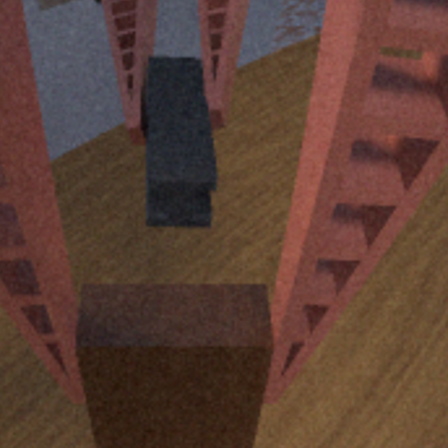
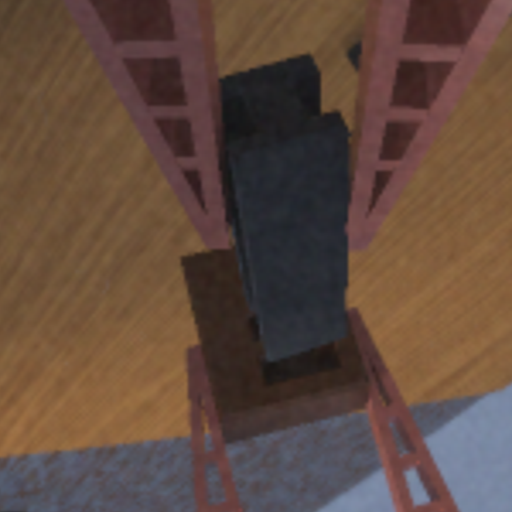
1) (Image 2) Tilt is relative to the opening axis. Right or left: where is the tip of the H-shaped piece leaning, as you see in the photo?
right

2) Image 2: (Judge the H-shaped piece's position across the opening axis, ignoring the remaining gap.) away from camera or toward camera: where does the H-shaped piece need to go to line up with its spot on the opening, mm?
away from camera, 8.6 mm

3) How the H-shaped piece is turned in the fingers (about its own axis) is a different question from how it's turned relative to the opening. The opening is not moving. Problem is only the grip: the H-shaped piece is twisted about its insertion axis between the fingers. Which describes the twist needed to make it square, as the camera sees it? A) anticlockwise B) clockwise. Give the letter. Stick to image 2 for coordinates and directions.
B

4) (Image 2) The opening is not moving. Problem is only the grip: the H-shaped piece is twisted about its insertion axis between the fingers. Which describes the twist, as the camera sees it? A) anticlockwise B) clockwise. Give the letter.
A

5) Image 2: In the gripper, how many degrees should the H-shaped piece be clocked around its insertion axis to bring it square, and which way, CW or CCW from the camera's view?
19° CW
